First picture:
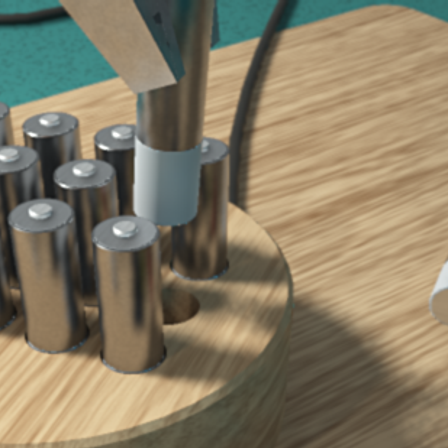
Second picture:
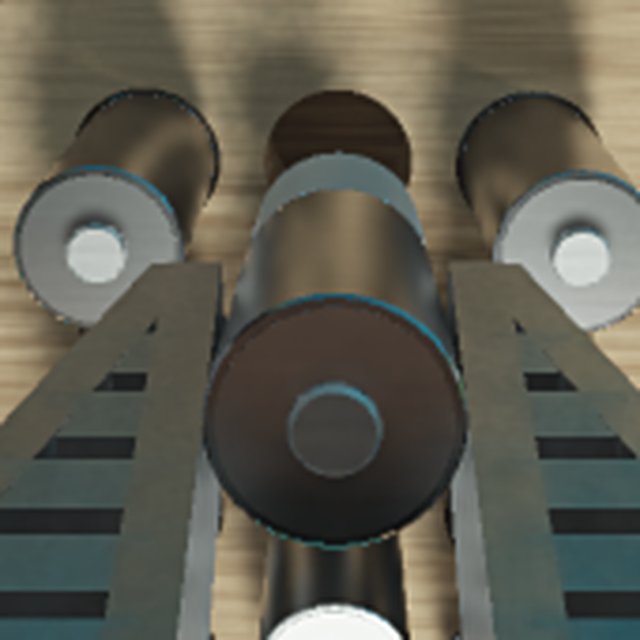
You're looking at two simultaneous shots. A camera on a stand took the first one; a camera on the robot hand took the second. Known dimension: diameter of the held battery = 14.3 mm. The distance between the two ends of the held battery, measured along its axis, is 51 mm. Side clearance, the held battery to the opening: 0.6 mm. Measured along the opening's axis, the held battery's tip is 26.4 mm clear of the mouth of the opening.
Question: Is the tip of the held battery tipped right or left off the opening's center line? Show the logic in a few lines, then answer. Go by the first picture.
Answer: Tip at (165,210)
30 mm back along its center line: (172,81)
If it were straight, that would be at (161,79)
The difference has a component of 10.9 px right
At about 4.91 px/mm, that's 10.9 / 4.91 = 2.2 mm
Its tail end leans asin(2.2 / 30) = 4° that way, so its tip points left
Final answer: Left
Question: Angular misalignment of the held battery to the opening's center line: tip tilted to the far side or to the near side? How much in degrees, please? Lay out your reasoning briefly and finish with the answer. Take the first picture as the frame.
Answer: If it were straight, the held battery would be seen about 60° from end-on
It's seen about 59° from end-on
Its tail end leans 60 - 59 = 1° to the near side, so its tip points to the far side
Final answer: 1° to the far side
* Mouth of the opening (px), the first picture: (168,306)
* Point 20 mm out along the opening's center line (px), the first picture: (166,235)
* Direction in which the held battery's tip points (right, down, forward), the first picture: [-0.05, 0.71, 0.70]
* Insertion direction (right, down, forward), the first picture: [0.03, 0.73, 0.68]
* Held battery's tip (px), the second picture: (338,233)
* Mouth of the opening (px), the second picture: (338,162)
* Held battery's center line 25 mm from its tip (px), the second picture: (336,306)
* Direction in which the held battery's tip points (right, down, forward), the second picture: [0.01, -0.19, 0.98]
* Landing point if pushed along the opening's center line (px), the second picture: (337,162)
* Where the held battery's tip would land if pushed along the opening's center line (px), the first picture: (168,306)
